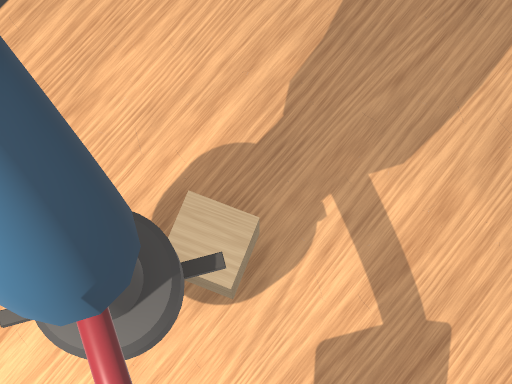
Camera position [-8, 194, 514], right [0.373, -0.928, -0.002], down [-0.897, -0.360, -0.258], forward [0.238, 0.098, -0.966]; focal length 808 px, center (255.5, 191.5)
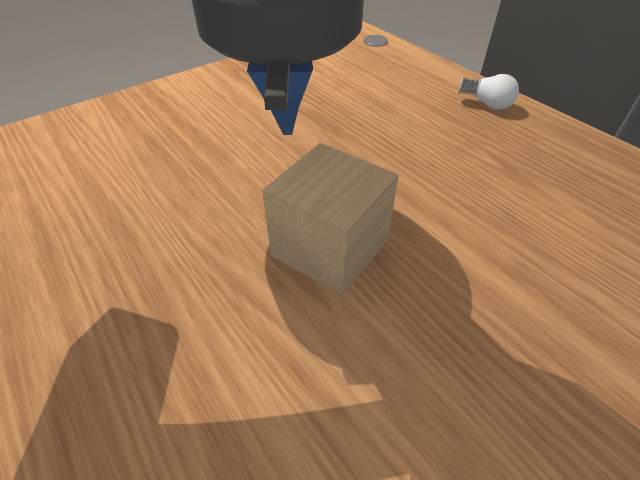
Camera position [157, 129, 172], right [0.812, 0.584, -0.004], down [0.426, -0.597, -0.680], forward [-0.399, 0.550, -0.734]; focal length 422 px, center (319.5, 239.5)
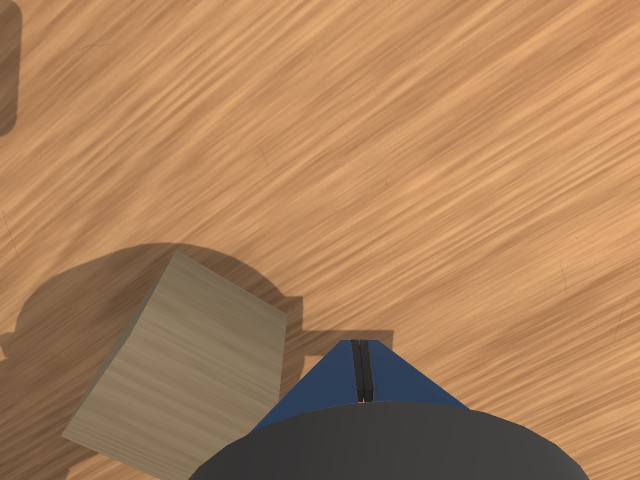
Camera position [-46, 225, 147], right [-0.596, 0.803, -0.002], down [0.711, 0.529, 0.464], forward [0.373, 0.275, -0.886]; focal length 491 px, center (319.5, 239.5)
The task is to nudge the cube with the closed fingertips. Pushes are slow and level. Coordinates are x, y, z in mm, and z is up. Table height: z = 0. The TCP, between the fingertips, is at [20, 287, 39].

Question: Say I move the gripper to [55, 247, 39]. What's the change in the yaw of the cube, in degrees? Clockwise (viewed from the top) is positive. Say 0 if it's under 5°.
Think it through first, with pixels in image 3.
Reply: The push goes from [358, 345] to [170, 358].
In image 3, it goes mostly left.
The center of mass is at [186, 368]. Projected to the push's height, it's at [173, 404].
The push's line passes above the center of mass.
Pushing left, above the center of mass, turns it counterclockwise.
Answer: -27

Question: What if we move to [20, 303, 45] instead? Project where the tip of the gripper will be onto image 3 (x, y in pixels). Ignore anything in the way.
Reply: [403, 385]

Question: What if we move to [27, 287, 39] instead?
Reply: [343, 362]

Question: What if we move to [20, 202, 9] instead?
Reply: [120, 139]

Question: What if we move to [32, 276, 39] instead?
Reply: [301, 354]

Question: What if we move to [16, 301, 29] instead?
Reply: [398, 339]

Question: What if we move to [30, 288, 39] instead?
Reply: [339, 370]
